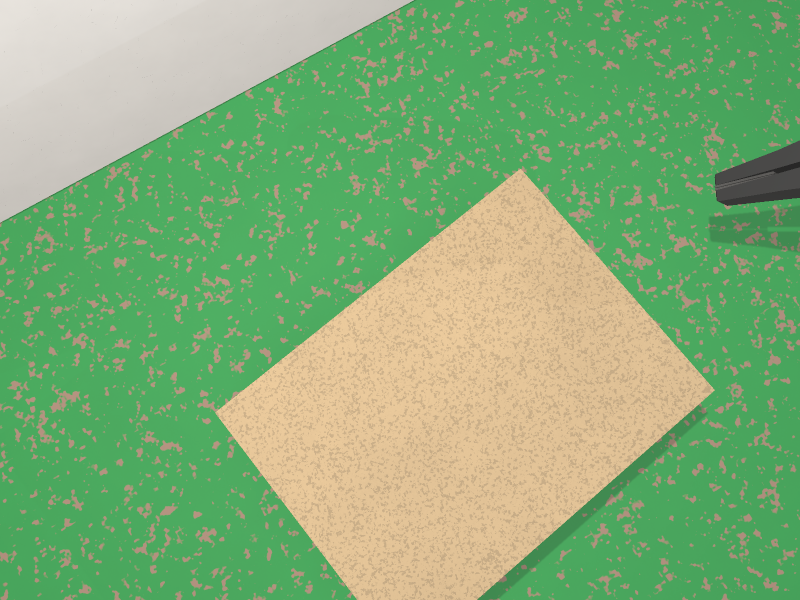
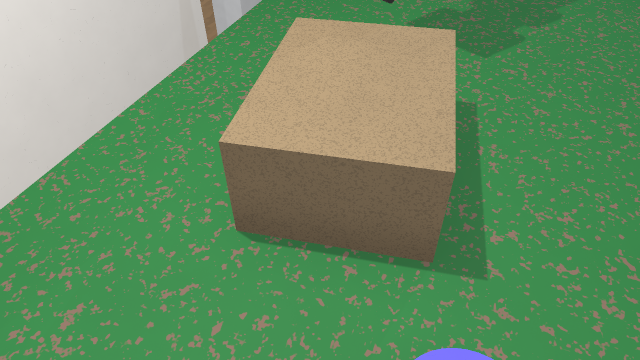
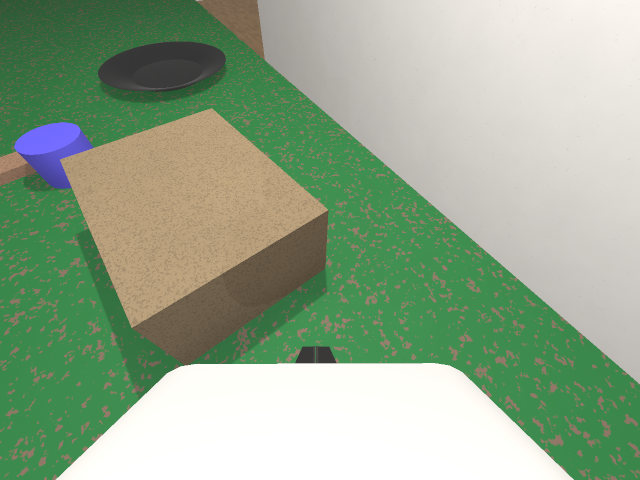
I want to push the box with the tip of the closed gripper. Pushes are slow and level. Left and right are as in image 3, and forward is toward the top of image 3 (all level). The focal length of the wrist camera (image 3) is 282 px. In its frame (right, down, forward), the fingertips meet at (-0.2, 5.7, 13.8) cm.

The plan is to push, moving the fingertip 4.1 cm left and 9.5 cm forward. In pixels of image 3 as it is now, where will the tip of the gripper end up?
(258, 212)

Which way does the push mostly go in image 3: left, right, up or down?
up

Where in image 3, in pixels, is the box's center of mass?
(200, 217)

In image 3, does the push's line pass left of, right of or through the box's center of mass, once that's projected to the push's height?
Right of it

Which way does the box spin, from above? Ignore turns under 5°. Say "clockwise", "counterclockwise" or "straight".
counterclockwise

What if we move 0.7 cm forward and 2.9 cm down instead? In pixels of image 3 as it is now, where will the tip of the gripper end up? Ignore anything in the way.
(315, 358)

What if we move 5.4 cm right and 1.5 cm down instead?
(417, 364)

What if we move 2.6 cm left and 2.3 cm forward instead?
(268, 311)

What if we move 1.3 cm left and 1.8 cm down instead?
(291, 365)

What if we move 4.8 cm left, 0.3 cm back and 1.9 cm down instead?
(224, 372)

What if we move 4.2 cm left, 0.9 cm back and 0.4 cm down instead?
(227, 377)

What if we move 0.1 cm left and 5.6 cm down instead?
(314, 381)

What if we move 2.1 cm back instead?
(315, 406)
